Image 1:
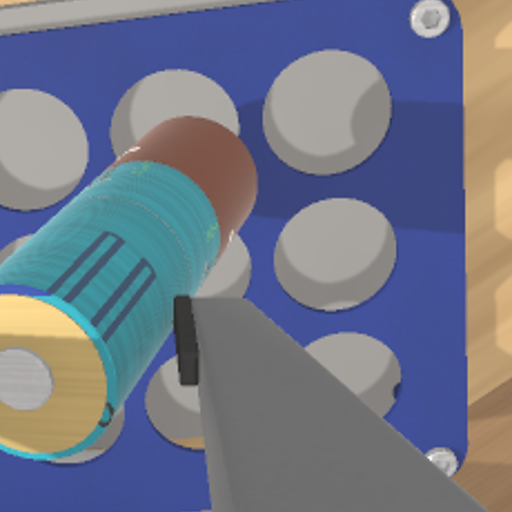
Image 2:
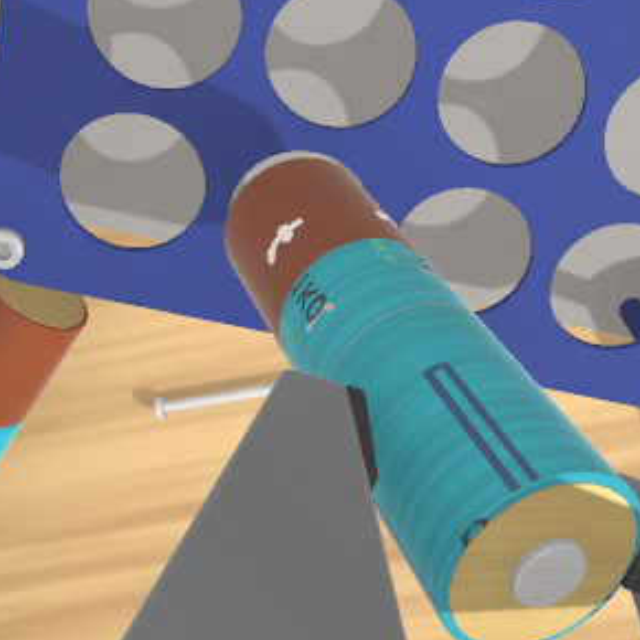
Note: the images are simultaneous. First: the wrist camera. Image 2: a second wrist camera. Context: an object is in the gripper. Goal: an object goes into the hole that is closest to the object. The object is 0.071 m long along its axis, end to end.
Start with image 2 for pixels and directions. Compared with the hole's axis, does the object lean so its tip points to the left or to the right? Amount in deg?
Left, 18°
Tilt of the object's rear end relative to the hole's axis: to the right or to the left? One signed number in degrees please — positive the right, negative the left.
18
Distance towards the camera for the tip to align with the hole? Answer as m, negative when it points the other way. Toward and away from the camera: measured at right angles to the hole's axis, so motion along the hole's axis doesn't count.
-0.0045
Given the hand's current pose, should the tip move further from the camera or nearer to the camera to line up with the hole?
Further
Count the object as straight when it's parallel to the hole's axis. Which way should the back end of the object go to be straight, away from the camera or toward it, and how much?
Toward the camera, 7 degrees.
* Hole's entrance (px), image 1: [175, 133]
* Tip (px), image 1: [193, 179]
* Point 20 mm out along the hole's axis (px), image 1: [181, 168]
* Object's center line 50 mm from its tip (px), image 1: [86, 302]
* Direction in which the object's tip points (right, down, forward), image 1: [0.32, -0.37, 0.87]
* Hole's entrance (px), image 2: [300, 219]
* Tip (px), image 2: [295, 225]
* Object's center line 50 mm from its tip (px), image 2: [449, 436]
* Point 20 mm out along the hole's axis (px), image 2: [302, 273]
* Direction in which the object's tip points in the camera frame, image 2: [-0.33, -0.47, 0.82]
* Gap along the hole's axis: 0.0134 m
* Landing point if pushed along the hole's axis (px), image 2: [294, 192]
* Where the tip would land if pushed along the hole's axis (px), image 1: [188, 155]
